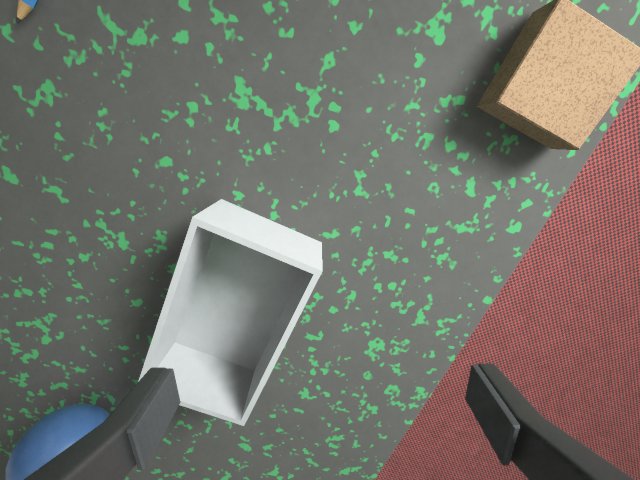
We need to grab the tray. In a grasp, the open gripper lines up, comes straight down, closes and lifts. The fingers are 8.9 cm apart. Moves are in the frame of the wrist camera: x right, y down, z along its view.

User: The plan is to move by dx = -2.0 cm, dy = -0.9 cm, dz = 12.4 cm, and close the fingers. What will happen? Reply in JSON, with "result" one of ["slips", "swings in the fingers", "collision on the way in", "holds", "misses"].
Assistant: {"result": "holds"}
